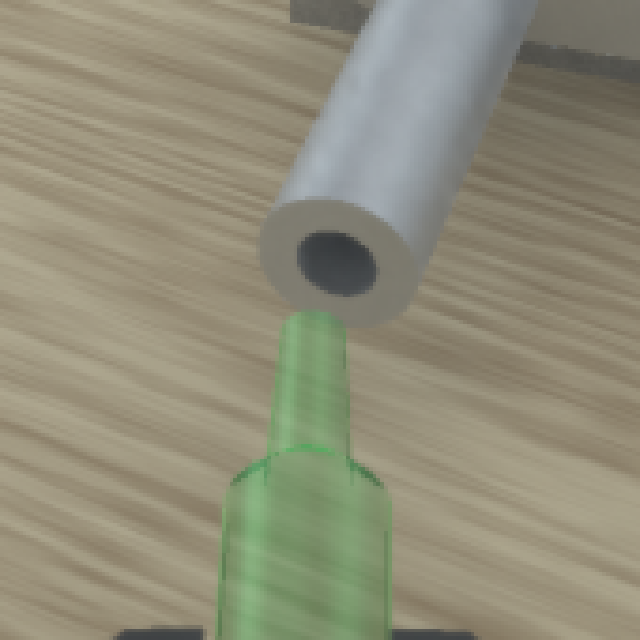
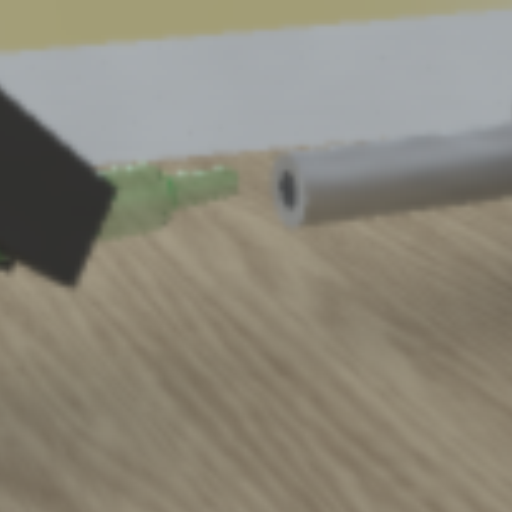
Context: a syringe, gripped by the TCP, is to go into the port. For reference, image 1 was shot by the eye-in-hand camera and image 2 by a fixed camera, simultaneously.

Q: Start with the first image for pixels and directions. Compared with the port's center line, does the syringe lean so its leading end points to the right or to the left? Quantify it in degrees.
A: left, 15°

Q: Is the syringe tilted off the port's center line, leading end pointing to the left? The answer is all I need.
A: yes

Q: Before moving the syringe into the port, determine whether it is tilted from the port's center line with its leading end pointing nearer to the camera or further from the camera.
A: further

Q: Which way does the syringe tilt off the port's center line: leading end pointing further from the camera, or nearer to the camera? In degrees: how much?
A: further, 6°

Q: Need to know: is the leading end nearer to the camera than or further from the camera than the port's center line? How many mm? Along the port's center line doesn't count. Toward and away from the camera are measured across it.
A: nearer, 3 mm

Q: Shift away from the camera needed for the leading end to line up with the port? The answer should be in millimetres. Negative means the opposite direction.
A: 3

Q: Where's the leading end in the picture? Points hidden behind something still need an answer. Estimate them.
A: x=313, y=335

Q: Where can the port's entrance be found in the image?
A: x=337, y=264

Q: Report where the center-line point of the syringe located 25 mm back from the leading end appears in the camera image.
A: x=304, y=609

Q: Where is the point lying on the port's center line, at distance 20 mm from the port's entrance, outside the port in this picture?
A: x=250, y=451

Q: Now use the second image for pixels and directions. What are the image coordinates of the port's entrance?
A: x=288, y=190

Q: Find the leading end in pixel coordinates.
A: x=229, y=181

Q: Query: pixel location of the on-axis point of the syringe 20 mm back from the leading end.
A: x=132, y=200

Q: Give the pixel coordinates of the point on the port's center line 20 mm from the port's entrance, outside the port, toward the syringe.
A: x=174, y=205

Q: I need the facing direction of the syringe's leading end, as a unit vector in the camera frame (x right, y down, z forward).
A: [0.81, -0.16, 0.56]

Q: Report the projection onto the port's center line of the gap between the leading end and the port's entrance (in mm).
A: 11 mm

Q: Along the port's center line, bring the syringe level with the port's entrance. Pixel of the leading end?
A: x=292, y=173

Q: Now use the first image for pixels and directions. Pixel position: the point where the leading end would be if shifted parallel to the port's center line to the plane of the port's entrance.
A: x=358, y=236

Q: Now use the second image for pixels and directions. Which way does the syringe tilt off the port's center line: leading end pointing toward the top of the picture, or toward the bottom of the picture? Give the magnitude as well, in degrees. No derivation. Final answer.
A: up, 3°
